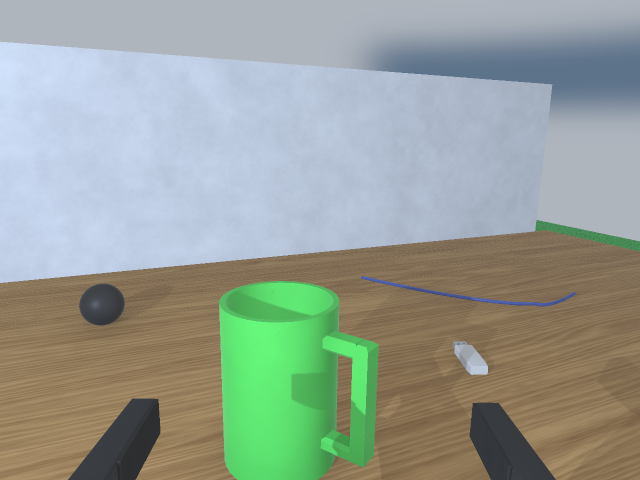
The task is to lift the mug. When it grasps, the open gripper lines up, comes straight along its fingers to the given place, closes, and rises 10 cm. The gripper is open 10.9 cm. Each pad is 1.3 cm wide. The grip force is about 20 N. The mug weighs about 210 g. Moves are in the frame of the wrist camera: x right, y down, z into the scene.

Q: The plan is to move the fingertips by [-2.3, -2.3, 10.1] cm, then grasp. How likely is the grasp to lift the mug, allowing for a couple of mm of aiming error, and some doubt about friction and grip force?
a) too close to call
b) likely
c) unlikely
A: b

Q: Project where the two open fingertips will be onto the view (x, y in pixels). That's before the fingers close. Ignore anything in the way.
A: [180, 307] and [373, 310]

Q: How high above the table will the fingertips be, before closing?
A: 10.0 cm
